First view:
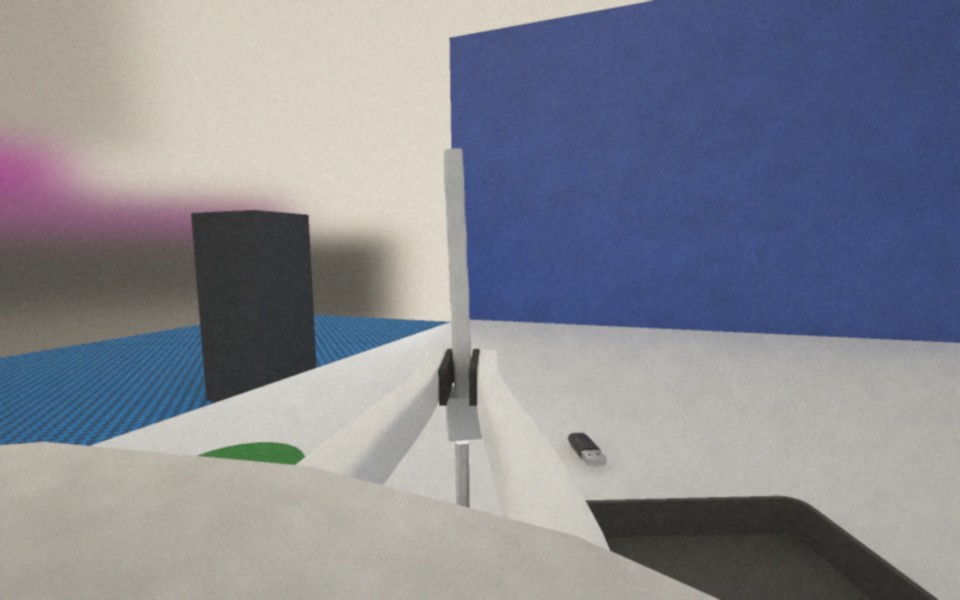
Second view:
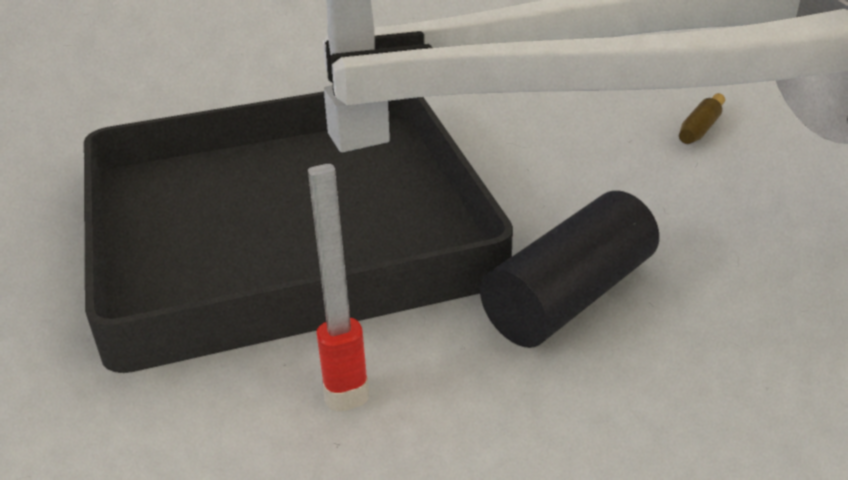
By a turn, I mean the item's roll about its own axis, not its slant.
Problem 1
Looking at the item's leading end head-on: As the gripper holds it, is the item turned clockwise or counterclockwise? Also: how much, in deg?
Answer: Clockwise, 8°

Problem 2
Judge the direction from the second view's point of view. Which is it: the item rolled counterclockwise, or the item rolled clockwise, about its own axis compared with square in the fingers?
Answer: Counterclockwise

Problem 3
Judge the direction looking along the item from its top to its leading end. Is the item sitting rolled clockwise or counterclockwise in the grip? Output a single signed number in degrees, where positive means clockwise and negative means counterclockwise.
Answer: -8
